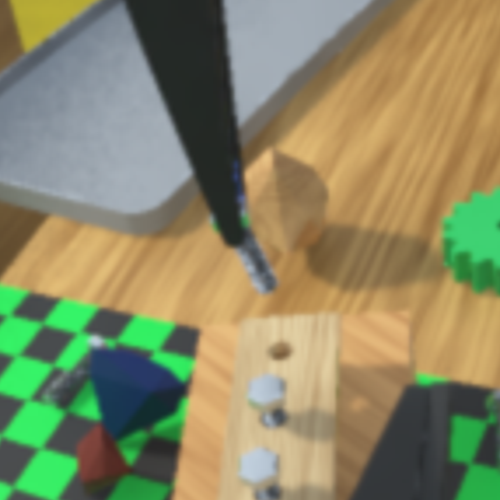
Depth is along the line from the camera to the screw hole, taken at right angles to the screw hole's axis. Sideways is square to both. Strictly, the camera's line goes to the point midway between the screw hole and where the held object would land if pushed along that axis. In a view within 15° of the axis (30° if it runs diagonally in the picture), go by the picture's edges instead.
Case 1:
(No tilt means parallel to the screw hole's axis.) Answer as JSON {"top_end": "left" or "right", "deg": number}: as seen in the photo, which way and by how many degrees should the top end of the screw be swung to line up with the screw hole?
{"top_end": "right", "deg": 10}
